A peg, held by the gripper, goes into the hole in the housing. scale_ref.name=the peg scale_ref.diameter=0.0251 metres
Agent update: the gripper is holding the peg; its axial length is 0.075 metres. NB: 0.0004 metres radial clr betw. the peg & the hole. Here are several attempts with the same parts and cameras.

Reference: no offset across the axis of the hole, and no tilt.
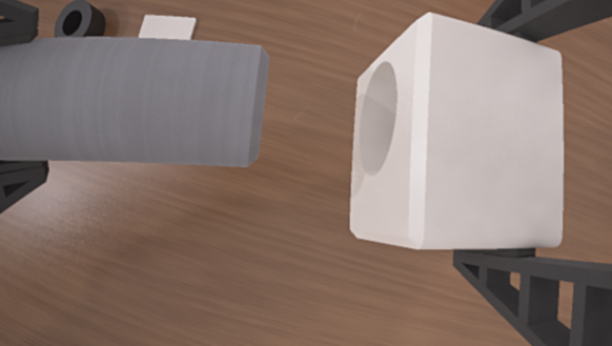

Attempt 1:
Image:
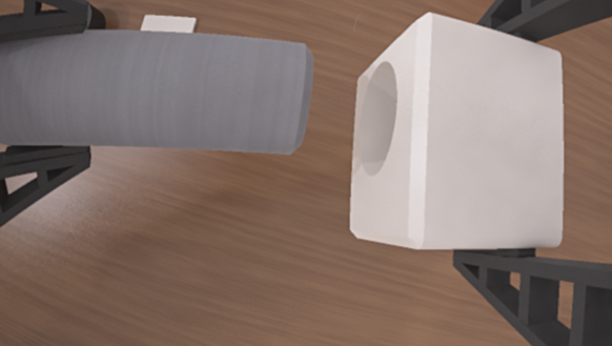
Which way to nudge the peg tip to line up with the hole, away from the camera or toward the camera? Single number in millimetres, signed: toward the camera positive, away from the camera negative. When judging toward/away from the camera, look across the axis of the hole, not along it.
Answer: 6.5

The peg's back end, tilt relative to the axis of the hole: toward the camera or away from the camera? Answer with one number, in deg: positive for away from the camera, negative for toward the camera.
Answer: 0

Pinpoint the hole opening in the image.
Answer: [375, 118]

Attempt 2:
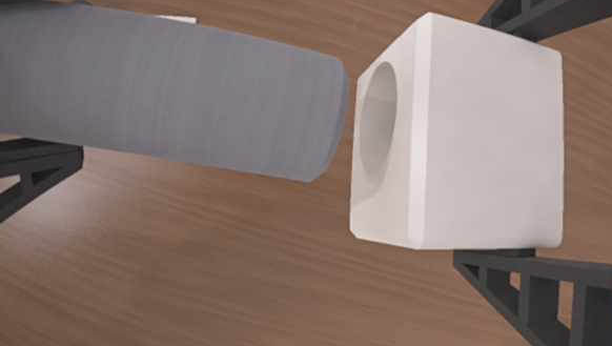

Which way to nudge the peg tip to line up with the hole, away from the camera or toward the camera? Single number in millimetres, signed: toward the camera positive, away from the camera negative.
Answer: -6.6

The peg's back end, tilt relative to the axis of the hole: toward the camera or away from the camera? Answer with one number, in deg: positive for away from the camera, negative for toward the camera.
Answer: -3

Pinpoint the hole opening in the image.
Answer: [375, 118]
